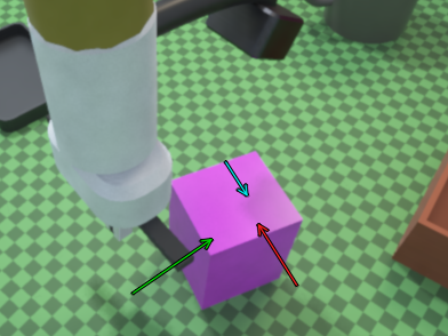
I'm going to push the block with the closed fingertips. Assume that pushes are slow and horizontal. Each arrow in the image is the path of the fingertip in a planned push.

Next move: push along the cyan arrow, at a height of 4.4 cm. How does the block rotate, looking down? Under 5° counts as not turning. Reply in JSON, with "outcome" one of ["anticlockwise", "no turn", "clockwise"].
{"outcome": "clockwise"}

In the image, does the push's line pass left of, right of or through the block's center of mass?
Right of it

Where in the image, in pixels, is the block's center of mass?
(228, 232)

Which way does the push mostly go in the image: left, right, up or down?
down

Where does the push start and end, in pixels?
From (225, 162) to (246, 195)
